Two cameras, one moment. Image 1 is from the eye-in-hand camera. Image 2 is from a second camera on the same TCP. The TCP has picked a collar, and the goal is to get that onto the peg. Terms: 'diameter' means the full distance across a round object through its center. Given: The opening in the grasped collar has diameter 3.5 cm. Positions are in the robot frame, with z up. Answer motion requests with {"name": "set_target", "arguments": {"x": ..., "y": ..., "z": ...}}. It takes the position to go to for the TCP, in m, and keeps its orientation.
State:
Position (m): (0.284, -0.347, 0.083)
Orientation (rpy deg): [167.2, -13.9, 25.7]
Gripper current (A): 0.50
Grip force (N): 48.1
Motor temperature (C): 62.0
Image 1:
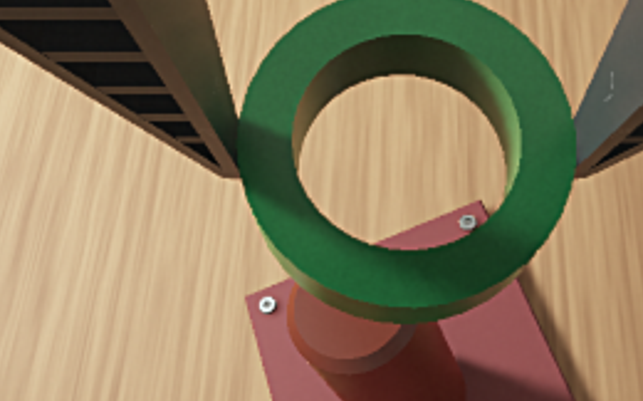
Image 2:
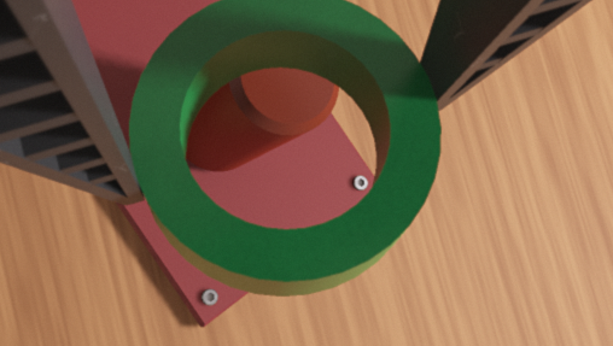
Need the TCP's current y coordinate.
-0.347 m

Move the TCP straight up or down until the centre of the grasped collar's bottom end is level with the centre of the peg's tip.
{"name": "set_target", "arguments": {"x": 0.284, "y": -0.347, "z": 0.068}}
